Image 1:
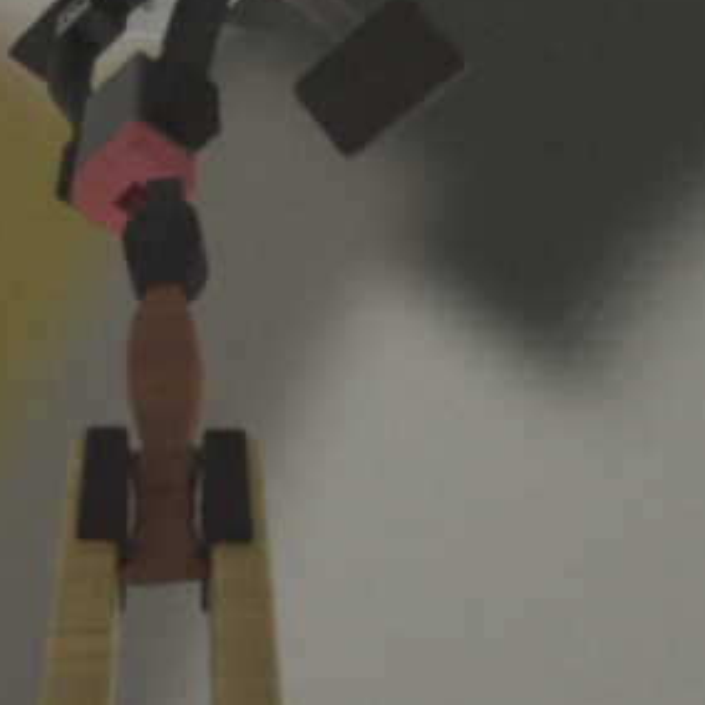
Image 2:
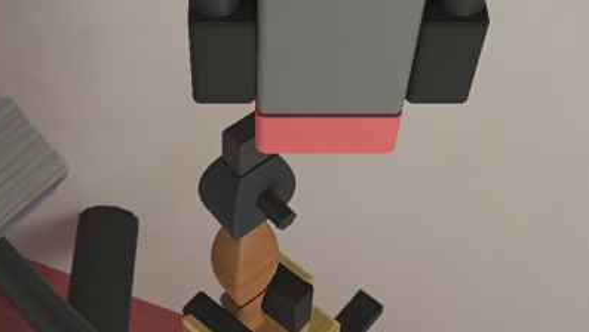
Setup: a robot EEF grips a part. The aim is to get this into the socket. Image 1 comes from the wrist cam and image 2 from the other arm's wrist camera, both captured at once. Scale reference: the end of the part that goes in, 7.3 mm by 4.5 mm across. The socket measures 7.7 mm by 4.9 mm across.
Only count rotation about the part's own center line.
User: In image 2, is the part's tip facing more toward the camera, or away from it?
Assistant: Toward
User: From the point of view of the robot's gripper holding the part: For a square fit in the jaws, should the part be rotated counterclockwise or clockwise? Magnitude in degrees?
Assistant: Clockwise, 11°
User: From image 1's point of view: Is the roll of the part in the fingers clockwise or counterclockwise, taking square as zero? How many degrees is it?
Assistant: Counterclockwise, 11°
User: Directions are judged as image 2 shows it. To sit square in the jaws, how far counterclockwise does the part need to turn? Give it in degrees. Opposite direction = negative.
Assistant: +11
